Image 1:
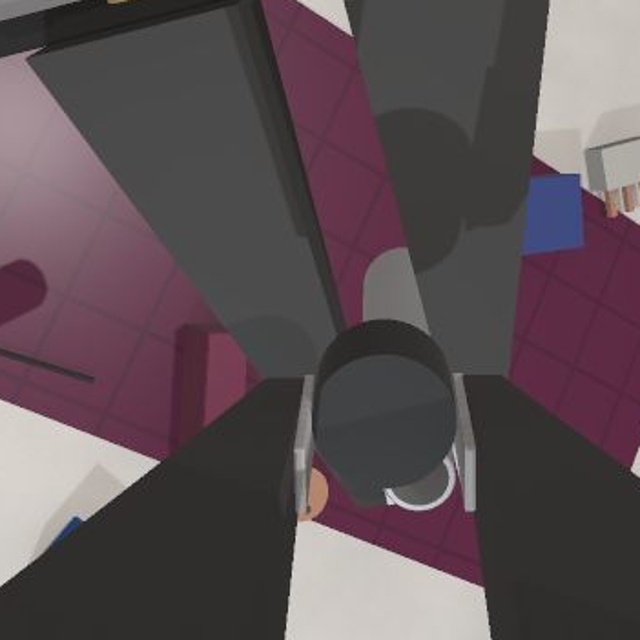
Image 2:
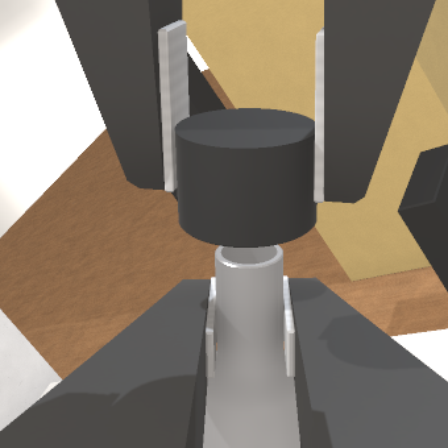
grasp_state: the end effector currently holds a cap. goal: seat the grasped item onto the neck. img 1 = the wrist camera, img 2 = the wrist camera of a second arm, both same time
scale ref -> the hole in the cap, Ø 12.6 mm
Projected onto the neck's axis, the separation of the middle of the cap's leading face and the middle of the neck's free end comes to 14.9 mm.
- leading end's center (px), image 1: [383, 381]
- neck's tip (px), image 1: [418, 478]
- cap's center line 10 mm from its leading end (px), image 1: [384, 416]
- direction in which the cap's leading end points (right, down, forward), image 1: [0.01, -0.24, 0.97]
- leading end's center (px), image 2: [247, 219]
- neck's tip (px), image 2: [249, 251]
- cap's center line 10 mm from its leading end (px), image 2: [246, 140]
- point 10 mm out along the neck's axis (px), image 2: [248, 191]
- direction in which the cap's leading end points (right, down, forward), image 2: [0.01, 0.96, 0.29]
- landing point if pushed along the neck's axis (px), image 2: [249, 327]
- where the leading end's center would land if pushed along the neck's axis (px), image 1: [382, 337]

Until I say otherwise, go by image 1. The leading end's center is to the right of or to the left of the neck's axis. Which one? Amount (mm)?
left, 4.1 mm

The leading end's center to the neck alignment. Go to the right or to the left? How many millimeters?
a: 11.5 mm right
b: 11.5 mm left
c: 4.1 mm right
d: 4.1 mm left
c

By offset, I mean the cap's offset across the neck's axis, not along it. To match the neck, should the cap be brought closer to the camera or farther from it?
Farther

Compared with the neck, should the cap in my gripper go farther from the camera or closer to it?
It should go farther from the camera.
